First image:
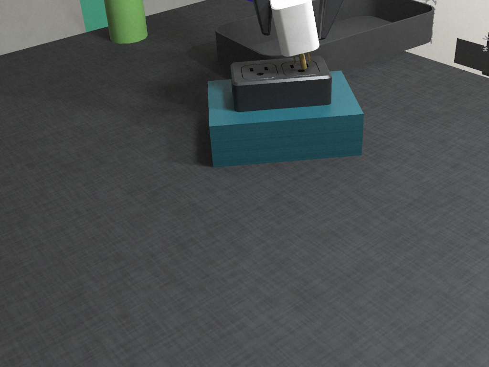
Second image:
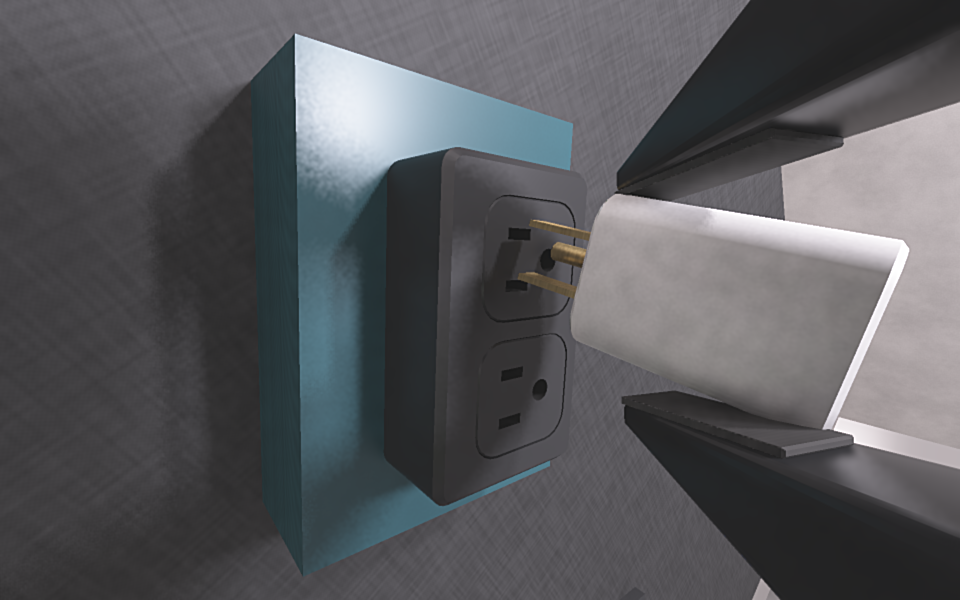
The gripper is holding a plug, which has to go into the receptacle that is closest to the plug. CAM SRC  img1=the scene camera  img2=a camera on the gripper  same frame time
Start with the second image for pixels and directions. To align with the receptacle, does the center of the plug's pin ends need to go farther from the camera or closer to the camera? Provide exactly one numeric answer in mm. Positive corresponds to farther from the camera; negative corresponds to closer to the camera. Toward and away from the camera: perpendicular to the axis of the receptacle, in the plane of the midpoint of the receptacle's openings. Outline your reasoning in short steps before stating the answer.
The second image: tip at (542,250), receptacle at (532,260)
The first image: tip at (303,64), receptacle at (300,68)
Let g be the gap along the axis, d the offset away from the second image's camera, and s the offset downward in the second image
s ≈ -2.7 mm
In the second image it looks 2.1 mm out along the axis: 0.73 g + 0.68 d + 0.01 s = 2.1
In the first image it looks 2.9 mm out along the axis: 0.92 g - 0.38 d - 0.04 s = 2.9
Solving: g = 3.0 mm, d = -0.1 mm
Answer: 0.1
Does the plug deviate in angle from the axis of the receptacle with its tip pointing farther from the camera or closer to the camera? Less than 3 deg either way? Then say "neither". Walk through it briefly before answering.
If it were straight, the plug would be seen about 48° from end-on
It's seen about 58° from end-on
Its tail end leans 58 - 48 = 10° farther from the camera, so its tip points closer to the camera
Answer: Closer
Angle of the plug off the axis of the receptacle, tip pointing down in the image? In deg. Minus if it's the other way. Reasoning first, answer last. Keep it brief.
Tip at (542,250)
50 mm back along its center line: (771,315)
If it were straight, that would be at (773,263)
The difference has a component of 53.7 px down in the image
At about 5.92 px/mm, that's 53.7 / 5.92 = 9.1 mm
Its tail end leans asin(9.1 / 50) = 10° that way, so its tip points up in the image
Answer: -10
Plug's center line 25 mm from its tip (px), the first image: (298,39)
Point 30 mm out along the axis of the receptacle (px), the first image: (299,34)
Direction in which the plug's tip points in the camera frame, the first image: [0.23, 0.72, 0.65]
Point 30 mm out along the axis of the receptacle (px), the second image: (641,269)
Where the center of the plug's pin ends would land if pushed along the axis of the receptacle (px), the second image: (533,249)
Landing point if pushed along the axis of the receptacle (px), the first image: (303,68)
